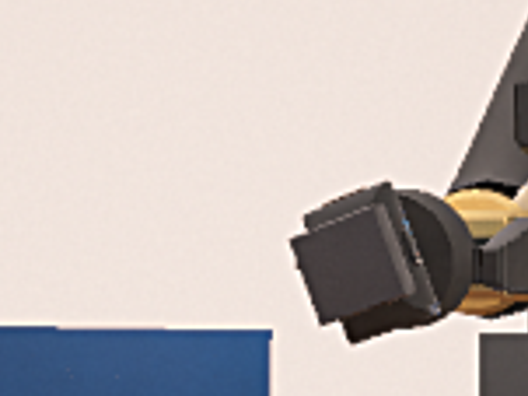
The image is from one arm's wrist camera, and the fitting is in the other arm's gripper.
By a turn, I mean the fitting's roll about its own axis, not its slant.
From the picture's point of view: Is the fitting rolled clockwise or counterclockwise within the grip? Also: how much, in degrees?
22.1 deg counterclockwise
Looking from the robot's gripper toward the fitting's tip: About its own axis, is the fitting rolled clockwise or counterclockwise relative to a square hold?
clockwise
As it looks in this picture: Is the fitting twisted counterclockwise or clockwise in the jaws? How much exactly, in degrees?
22.1 deg counterclockwise
